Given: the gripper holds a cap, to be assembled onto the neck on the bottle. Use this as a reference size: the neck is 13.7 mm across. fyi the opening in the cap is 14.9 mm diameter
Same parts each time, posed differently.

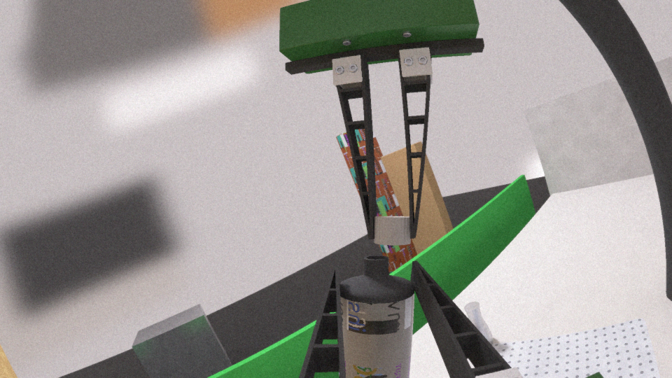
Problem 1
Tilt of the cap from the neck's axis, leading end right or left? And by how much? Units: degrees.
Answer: Left, 2°
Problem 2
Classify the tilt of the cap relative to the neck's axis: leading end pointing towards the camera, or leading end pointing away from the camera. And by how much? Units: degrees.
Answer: Towards, 1°
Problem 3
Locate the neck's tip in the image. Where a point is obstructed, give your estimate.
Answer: [376, 257]
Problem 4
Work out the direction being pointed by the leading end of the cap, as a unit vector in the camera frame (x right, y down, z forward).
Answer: [-0.02, 1.00, -0.05]
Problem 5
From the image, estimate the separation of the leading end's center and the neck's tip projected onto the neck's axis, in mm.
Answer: 7.6 mm

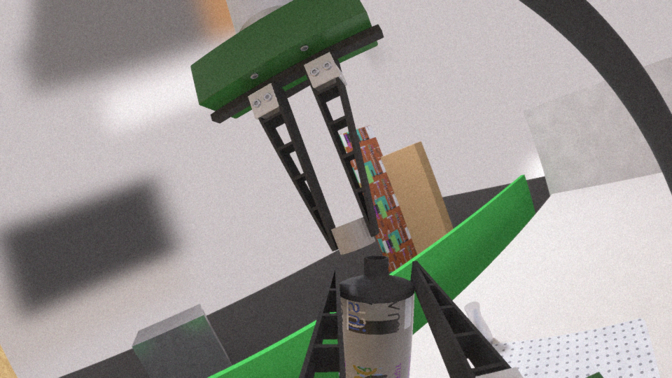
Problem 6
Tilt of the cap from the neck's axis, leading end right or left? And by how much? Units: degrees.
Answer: Right, 21°
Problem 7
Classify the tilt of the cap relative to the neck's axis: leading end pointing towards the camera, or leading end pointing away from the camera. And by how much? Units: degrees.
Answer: Towards, 3°
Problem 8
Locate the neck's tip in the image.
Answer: [376, 257]
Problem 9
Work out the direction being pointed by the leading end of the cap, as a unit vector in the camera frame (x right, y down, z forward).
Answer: [0.36, 0.93, -0.12]
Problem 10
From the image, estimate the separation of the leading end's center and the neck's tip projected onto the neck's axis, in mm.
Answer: 5.8 mm

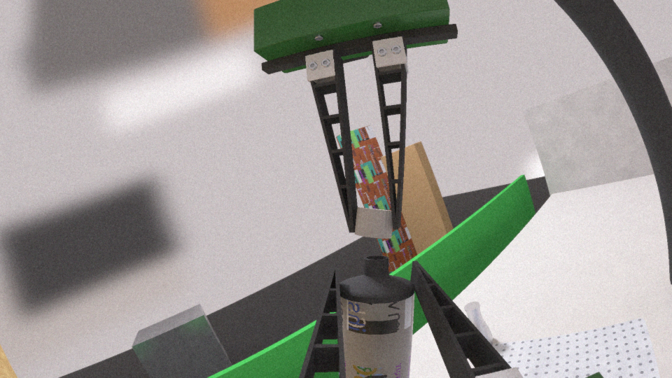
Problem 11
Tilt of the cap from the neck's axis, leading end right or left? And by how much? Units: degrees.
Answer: Left, 7°
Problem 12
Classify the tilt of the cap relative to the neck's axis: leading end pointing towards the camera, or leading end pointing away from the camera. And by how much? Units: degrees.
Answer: Towards, 1°
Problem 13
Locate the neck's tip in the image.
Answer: [376, 257]
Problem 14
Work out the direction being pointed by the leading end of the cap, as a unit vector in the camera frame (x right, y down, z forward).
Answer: [-0.11, 0.99, -0.04]
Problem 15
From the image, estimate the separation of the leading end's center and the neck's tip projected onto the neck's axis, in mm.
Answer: 12.2 mm
